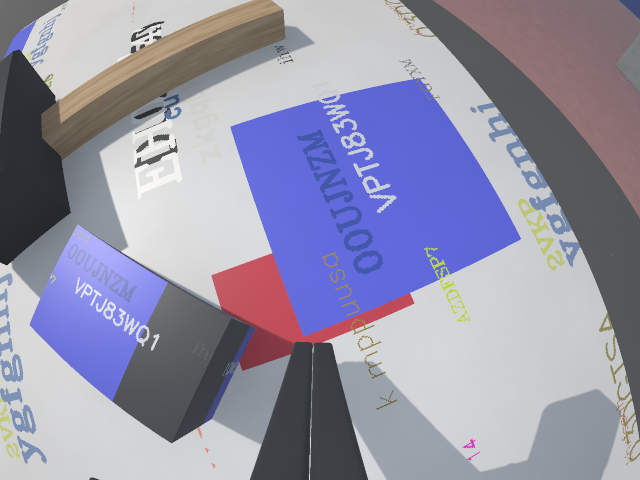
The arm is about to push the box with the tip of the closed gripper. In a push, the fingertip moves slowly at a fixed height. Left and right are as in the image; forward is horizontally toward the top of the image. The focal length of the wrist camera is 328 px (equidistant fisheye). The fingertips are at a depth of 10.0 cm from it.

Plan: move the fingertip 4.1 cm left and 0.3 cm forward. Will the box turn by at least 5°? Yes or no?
No
